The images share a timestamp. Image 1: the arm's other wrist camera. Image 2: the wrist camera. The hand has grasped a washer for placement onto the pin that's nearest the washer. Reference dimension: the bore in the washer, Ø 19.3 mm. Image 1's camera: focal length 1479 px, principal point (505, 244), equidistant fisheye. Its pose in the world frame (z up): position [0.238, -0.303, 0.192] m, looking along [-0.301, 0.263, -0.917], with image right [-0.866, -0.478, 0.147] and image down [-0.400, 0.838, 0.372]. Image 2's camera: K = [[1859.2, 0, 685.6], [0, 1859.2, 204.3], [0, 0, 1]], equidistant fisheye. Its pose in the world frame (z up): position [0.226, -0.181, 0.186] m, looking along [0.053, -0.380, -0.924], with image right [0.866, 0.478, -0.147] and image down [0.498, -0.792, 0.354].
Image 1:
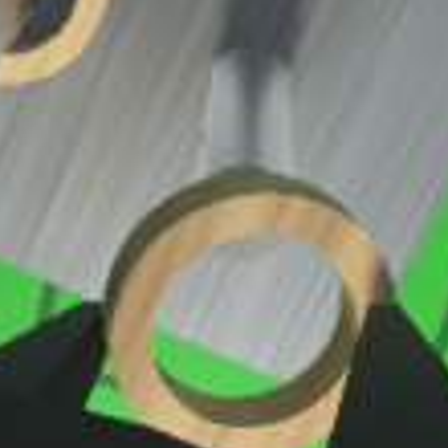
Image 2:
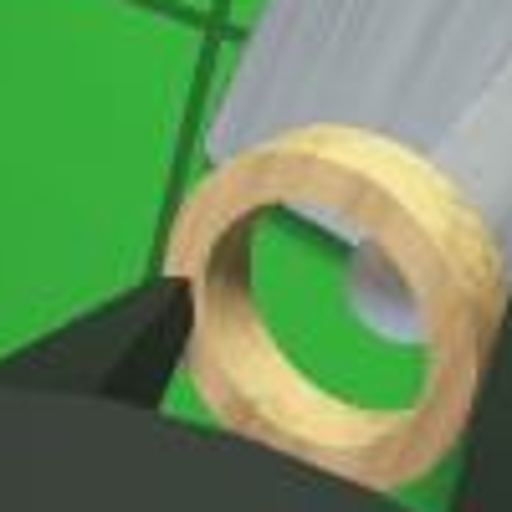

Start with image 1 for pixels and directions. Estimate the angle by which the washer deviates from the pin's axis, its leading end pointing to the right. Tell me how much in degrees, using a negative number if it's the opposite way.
-13
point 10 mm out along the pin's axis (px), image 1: (241, 251)
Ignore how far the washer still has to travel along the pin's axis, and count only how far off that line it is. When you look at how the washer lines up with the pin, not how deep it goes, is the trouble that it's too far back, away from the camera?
Yes
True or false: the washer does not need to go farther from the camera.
True
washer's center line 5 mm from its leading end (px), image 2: (321, 319)
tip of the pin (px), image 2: (404, 286)
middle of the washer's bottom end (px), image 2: (356, 295)
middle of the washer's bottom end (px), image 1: (242, 305)
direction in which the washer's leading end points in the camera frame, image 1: [-0.36, -0.36, 0.86]
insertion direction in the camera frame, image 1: [-0.15, -0.37, 0.92]
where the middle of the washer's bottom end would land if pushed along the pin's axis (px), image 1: (244, 255)
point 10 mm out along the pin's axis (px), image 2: (368, 337)
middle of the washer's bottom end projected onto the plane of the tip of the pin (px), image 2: (403, 234)
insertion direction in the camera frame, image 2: [0.15, -0.35, 0.92]
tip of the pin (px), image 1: (242, 213)
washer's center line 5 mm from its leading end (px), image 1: (254, 327)
